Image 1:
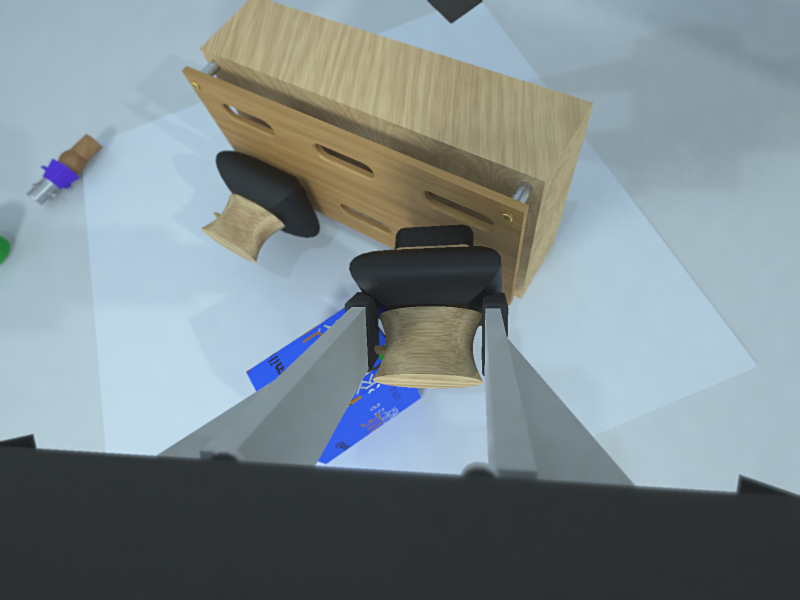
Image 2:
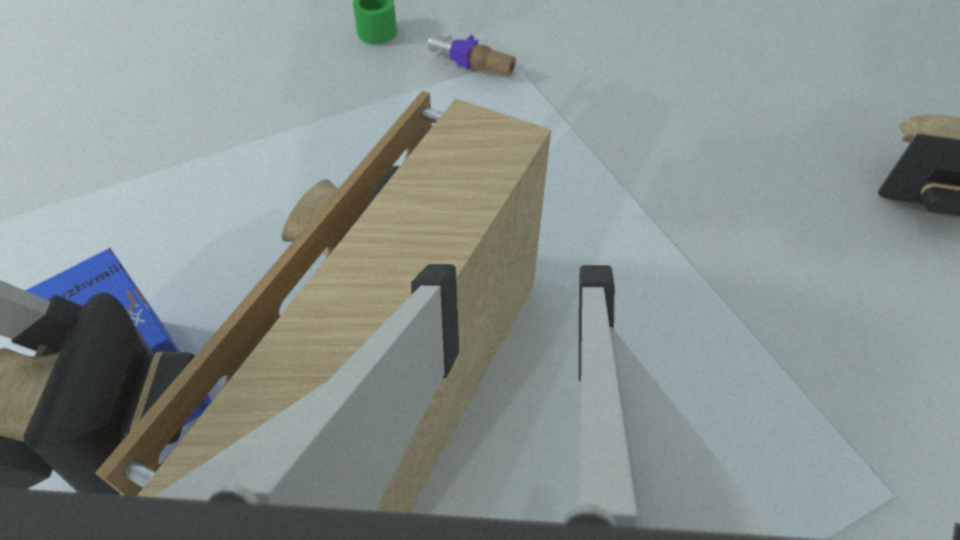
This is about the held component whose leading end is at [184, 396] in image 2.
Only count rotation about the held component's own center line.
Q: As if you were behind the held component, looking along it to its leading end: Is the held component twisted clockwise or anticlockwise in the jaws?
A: anticlockwise
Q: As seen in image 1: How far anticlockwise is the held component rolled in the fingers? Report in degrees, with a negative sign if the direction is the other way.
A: 4.0
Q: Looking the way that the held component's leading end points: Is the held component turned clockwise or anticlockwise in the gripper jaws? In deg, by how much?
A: 4.0° anticlockwise
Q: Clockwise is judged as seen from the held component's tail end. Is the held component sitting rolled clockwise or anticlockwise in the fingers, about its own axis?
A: anticlockwise
